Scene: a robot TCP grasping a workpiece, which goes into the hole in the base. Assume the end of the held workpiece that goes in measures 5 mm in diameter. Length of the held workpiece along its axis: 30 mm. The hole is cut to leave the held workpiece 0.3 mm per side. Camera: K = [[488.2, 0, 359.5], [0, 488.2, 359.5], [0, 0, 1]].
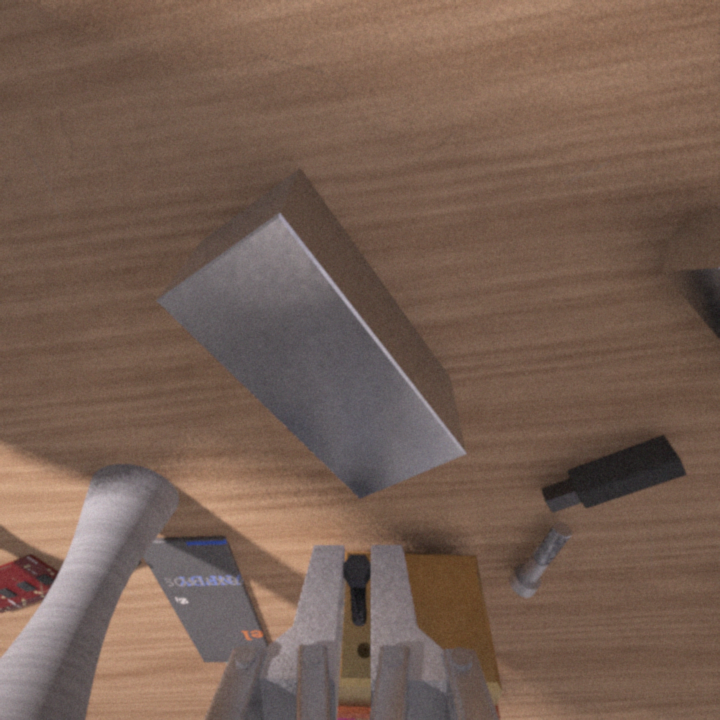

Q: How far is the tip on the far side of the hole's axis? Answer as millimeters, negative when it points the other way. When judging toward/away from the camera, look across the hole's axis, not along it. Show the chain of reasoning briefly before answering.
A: Tip at [359, 619], hole at [364, 650]
Gap along the axis ≈ 31.2 mm
Pushed straight in, it lands at [357, 663]
Its miss has a component of 13.6 px closer to the camera
Scale that way ≈ 2.97 px/mm
Offset = 13.6 / 2.97 = 4.6 mm
Final answer: -4.6
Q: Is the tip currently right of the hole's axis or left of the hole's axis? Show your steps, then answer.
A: Tip at [359, 619], hole at [364, 650]
Gap along the axis ≈ 31.2 mm
Pushed straight in, it lands at [357, 663]
Its miss has a component of 6.3 px left
Scale that way ≈ 2.77 px/mm
Offset = 6.3 / 2.77 = 2.3 mm
Final answer: Left
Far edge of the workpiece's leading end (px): [359, 611]
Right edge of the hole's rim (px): [372, 650]
